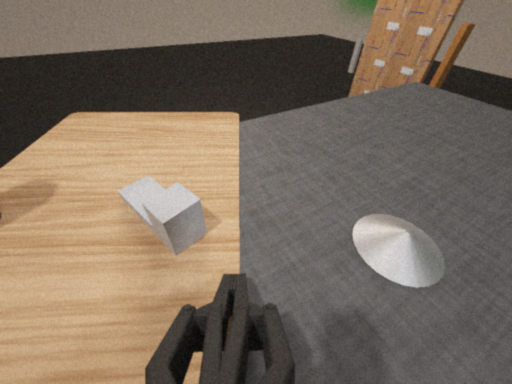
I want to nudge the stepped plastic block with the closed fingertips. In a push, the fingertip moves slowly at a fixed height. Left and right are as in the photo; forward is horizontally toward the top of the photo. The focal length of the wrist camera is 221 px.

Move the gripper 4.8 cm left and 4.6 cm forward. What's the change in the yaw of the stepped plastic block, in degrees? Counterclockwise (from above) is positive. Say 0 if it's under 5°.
0

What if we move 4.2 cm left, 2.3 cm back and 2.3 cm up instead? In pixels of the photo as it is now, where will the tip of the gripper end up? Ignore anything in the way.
(160, 306)

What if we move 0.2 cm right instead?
(236, 285)

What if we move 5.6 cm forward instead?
(238, 226)

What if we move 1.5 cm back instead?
(233, 307)

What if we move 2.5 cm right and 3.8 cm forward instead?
(265, 243)
